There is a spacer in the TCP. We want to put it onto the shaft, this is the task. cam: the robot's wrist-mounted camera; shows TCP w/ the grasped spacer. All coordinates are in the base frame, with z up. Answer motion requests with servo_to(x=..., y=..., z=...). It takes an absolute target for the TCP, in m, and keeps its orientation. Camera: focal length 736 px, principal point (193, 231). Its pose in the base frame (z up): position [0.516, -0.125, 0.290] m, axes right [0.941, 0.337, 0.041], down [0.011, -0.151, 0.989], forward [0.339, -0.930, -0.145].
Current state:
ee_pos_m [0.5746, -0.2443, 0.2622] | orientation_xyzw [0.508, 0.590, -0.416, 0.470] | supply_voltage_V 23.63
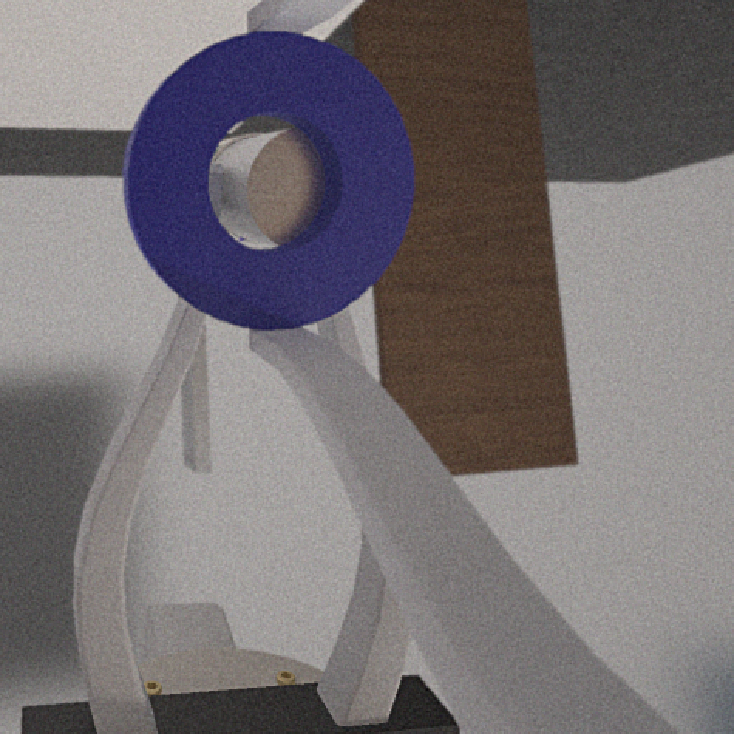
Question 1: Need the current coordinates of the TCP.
[0.5746, -0.2443, 0.2622]

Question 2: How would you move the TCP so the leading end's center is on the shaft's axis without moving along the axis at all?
servo_to(x=0.5834, y=-0.2433, z=0.2635)
